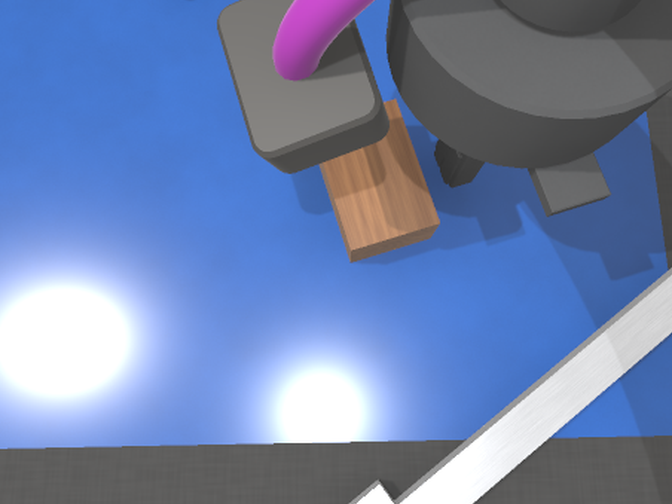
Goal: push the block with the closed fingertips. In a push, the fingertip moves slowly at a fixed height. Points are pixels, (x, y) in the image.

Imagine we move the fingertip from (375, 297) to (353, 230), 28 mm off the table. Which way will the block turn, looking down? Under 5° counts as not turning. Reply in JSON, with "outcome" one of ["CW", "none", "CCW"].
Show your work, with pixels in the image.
In the image, it goes mostly up.
The center of mass is at (372, 183). Projected to the push's height, it's at (373, 175).
The push's line passes left of the center of mass.
Pushing up, left of the center of mass, turns it clockwise.
Answer: {"outcome": "CW"}
